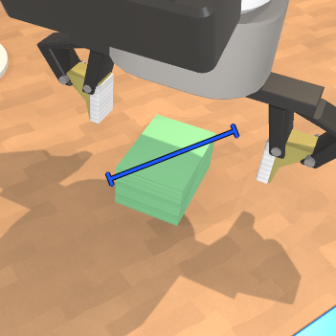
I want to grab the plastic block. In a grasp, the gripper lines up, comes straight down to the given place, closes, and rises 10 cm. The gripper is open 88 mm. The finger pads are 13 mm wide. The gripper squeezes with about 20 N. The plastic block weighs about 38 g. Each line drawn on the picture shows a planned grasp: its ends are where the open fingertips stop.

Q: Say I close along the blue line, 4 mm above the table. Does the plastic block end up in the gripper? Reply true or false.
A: false
